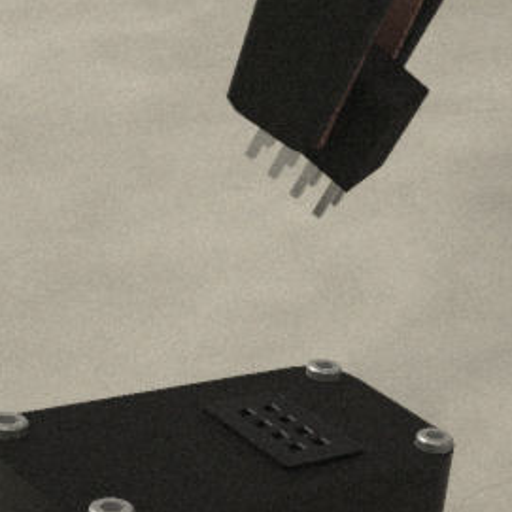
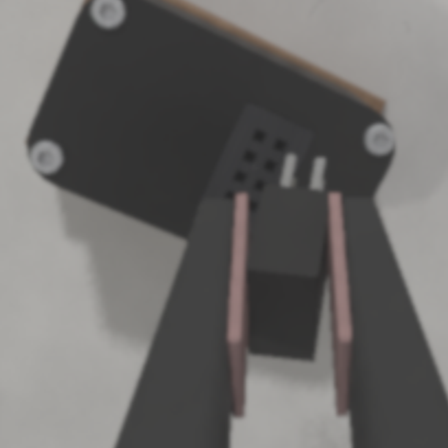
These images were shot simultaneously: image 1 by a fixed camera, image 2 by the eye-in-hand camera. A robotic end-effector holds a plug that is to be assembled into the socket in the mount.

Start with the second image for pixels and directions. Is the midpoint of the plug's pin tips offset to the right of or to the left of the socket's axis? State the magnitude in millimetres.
4.7 mm right

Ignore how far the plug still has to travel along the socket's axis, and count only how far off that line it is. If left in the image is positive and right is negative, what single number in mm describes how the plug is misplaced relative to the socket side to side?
-4.7 mm

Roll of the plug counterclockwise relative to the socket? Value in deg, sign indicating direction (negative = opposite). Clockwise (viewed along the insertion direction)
25

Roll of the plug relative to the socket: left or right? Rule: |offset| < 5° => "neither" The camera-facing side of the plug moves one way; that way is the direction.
Left

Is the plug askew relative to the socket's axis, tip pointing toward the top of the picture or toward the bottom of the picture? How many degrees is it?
27° up

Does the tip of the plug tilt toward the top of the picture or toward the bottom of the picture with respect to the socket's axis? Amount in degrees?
27° up

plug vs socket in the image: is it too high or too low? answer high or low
high

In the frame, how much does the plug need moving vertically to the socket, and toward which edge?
6.1 mm, toward the bottom edge

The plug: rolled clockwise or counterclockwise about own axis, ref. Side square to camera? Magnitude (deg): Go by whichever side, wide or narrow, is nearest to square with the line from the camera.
7° counterclockwise

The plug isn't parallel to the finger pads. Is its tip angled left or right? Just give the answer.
Right
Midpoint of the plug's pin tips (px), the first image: [292, 178]
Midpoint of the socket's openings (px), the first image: [282, 426]
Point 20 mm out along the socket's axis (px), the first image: [295, 322]
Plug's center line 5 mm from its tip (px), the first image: [303, 159]
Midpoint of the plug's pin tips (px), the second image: [305, 192]
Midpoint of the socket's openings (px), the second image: [255, 172]
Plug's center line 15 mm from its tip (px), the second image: [293, 251]
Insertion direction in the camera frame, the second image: [-0.16, -0.31, 0.94]
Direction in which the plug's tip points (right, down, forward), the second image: [0.12, -0.71, 0.69]
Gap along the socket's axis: 43.7 mm
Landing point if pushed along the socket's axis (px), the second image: [276, 144]
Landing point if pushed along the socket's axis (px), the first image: [265, 408]

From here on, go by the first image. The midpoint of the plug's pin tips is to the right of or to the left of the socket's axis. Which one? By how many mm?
3.4 mm left

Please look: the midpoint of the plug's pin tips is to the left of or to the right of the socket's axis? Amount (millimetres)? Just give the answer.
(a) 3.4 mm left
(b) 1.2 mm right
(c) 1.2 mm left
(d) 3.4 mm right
a
